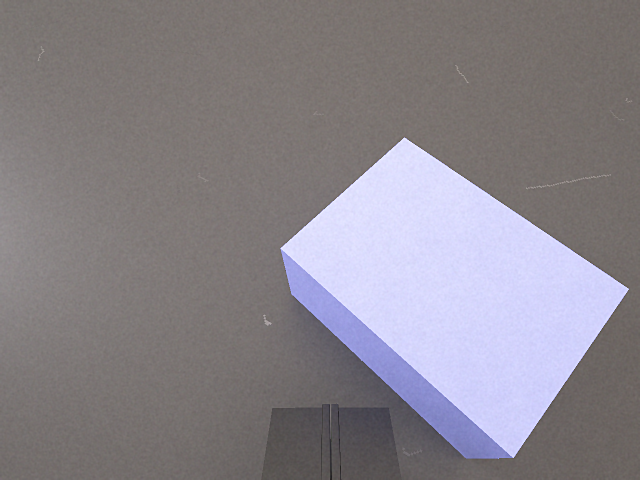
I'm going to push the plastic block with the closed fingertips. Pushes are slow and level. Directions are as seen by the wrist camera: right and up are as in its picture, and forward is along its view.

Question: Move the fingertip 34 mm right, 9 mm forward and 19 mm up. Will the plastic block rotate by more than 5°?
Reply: Yes.

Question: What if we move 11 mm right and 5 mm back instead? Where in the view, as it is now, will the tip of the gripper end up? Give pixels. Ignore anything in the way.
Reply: (389, 443)
